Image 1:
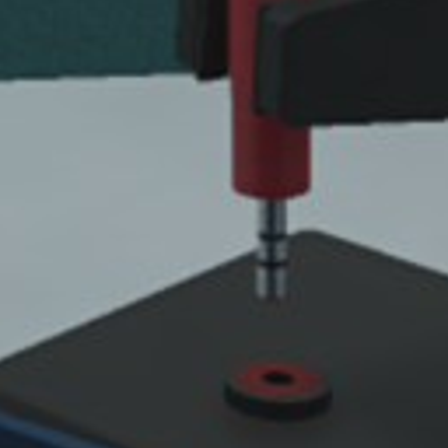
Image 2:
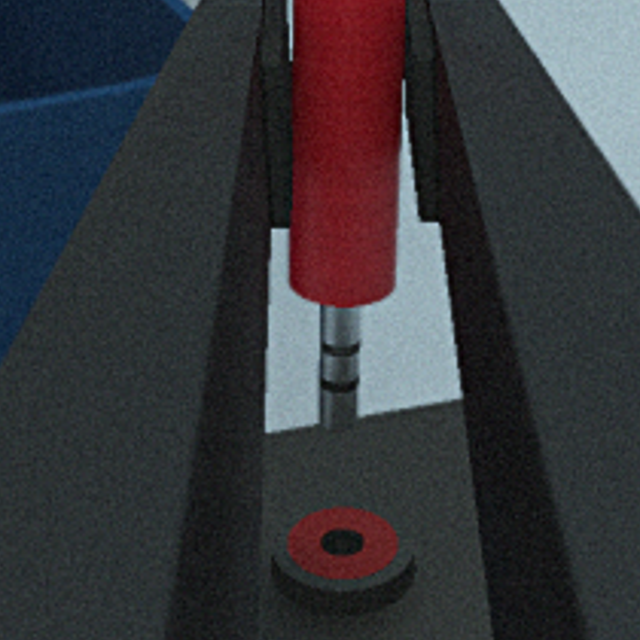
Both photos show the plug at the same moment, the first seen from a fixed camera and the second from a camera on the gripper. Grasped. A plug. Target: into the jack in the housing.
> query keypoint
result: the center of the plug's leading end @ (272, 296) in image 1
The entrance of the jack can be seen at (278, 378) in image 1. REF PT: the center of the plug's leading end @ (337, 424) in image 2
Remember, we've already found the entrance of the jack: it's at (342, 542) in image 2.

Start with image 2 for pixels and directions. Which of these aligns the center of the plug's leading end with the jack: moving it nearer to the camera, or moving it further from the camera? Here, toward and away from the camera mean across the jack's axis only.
nearer

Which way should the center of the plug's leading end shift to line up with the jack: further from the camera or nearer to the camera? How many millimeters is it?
1.4 mm nearer
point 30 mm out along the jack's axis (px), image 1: (286, 146)

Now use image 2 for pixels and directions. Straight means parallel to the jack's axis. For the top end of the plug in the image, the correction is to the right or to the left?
left

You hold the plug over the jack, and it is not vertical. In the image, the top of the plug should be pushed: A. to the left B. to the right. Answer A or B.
A
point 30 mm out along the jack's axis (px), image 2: (336, 237)
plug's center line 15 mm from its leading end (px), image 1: (271, 178)
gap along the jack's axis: 11.1 mm

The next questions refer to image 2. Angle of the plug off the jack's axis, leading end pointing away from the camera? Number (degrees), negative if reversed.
-1.0
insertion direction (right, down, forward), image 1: [0.04, 0.96, 0.28]
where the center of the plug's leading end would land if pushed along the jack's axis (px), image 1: (269, 381)
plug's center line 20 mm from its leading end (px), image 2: (343, 216)
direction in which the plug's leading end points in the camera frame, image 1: [0.07, 0.97, 0.25]
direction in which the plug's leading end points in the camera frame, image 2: [-0.02, 0.96, 0.28]
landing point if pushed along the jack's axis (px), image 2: (339, 532)

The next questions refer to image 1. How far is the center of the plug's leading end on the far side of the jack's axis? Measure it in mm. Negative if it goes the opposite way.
-1.0

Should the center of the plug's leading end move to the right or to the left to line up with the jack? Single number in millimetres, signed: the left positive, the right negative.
-1.0

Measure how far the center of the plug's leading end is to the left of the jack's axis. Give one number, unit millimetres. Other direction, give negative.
1.0
